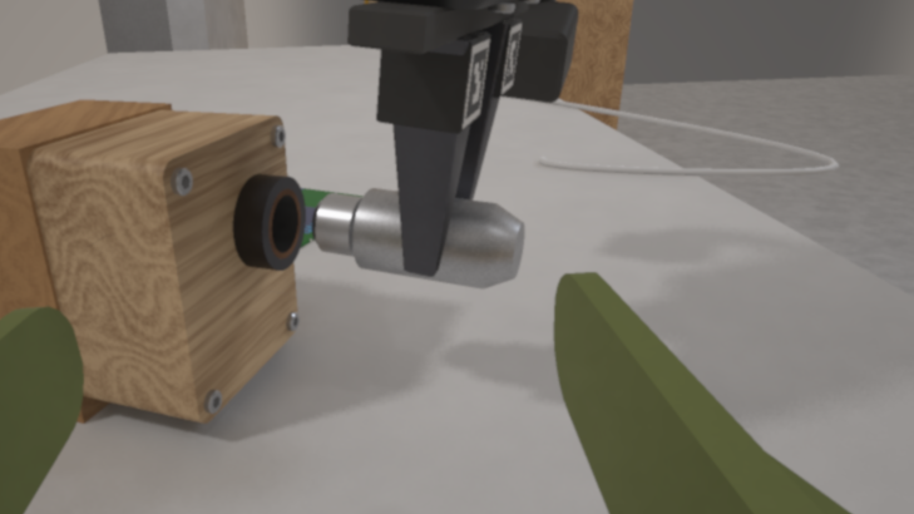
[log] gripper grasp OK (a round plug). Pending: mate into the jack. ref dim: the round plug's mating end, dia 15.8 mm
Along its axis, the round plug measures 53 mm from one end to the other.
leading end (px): (320, 221)
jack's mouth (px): (285, 224)
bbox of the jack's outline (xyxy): [271, 194, 298, 253]
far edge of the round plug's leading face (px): (329, 222)
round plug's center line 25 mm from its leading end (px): (408, 234)
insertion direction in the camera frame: [-0.93, -0.13, 0.34]
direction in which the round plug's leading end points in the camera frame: [-0.92, -0.17, 0.35]
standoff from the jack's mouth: 10.4 mm
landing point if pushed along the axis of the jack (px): (285, 218)
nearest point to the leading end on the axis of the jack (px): (320, 227)
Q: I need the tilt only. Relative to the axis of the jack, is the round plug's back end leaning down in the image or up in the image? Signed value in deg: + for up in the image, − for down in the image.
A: -2
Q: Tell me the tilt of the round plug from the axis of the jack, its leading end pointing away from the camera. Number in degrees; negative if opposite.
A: 1
